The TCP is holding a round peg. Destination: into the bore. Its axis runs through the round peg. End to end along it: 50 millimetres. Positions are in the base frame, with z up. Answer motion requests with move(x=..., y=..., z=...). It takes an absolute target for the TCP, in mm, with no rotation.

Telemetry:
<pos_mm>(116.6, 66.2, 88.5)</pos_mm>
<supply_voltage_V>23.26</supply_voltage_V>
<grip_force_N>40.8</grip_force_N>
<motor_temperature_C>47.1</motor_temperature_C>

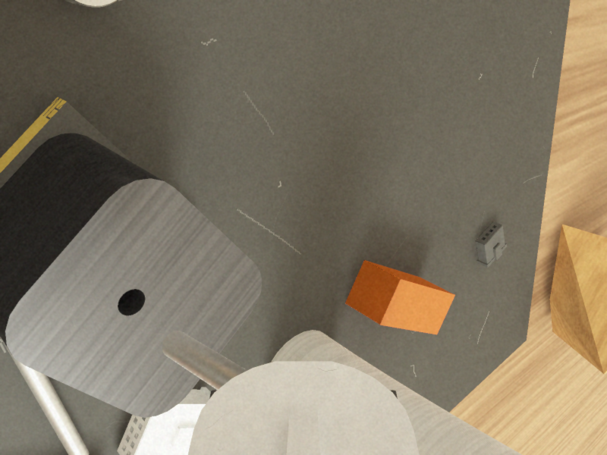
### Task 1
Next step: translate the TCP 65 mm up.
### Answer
move(x=116.6, y=66.2, z=153.5)

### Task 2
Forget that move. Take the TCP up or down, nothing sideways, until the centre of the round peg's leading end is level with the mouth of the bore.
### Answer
move(x=116.6, y=66.2, z=72.5)
